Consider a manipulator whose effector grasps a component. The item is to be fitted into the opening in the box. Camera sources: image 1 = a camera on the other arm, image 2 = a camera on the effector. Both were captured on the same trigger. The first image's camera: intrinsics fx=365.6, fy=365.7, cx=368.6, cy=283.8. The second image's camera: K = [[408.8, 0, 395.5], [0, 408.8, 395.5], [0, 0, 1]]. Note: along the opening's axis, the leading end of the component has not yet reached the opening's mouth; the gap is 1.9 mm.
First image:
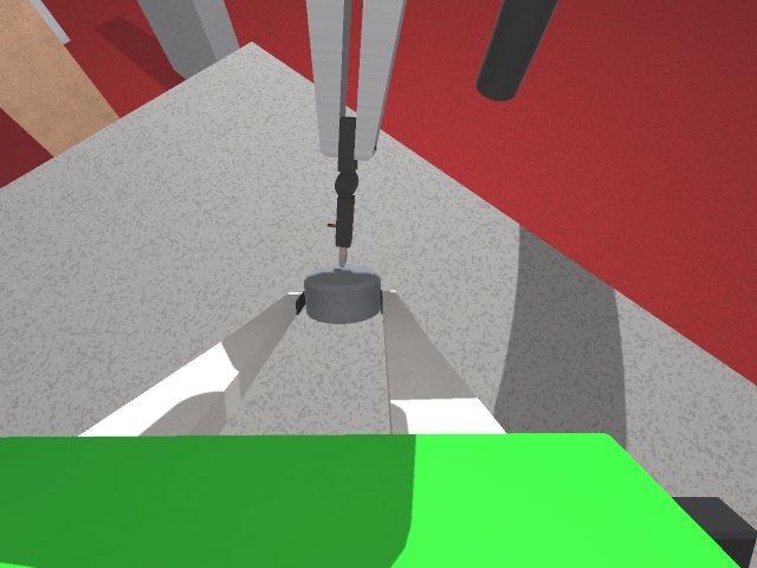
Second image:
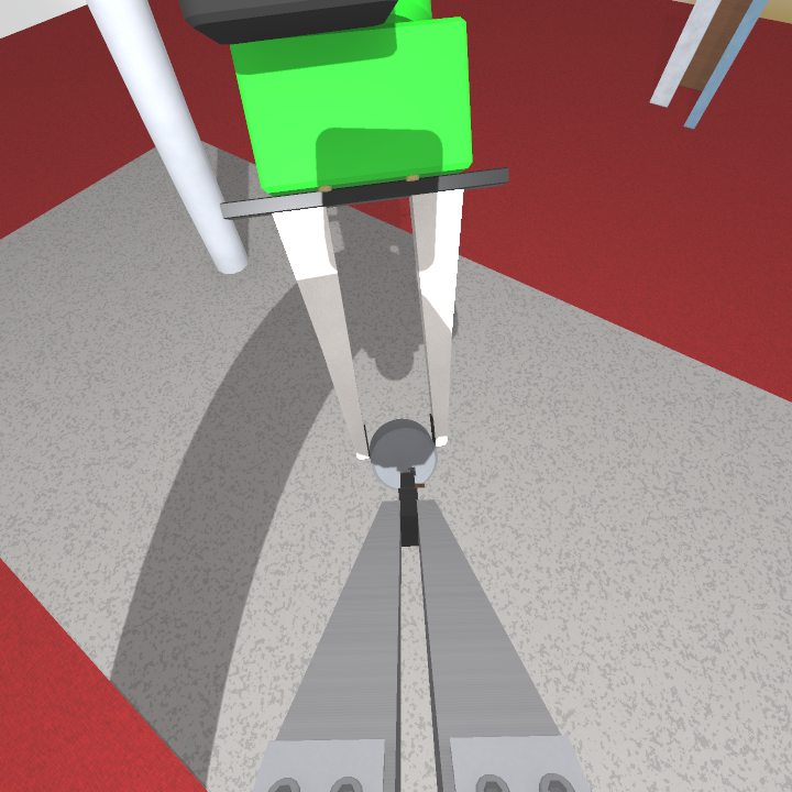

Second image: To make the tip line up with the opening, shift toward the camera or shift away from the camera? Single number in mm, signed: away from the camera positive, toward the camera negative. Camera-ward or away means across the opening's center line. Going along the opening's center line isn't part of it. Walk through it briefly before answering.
The second image: tip at (407,472), opening at (412,471)
The first image: tip at (342,266), opening at (337,270)
Let g be the gap along the axis, d the offset away from the second image's camera, and s the offset to the right in the second image
s ≈ -2.4 mm
In the second image it looks -0.7 mm out along the axis: 0.46 g + 0.89 d + 0.01 s = -0.7
In the first image it looks 1.4 mm out along the axis: 0.96 g + 0.29 d - 0.01 s = 1.4
Solving: g = 2.0 mm, d = -1.8 mm
Answer: 1.8
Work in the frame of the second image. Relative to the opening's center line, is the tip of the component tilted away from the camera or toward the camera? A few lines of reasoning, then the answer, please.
If it were straight, the component would be seen about 27° from end-on
It's seen about 19° from end-on
Its tail end leans 27 - 19 = 8° toward the camera, so its tip points away from the camera
Answer: Away
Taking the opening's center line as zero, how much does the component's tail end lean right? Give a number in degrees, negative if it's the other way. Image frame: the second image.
-5
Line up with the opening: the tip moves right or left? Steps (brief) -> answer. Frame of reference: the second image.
Tip at (407,472), opening at (412,471)
Gap along the axis ≈ 1.9 mm
Pushed straight in, it lands at (406,470)
Its miss has a component of 4.7 px left
Scale that way ≈ 1.93 px/mm
Offset = 4.7 / 1.93 = 2.4 mm
Answer: Right
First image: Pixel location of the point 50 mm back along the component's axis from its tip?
(348,154)
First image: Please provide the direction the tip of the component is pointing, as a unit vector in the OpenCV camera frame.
[-0.08, 0.89, 0.46]
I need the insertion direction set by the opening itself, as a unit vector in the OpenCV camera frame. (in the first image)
[0.02, 0.94, 0.33]
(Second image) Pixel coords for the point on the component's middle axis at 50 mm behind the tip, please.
(408,514)
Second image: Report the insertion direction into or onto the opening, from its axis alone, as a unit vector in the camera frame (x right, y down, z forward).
[-0.11, -0.26, 0.96]
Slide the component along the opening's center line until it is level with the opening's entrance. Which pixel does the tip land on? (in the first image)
(342,270)
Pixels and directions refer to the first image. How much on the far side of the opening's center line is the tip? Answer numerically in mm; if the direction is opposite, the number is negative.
-1.6
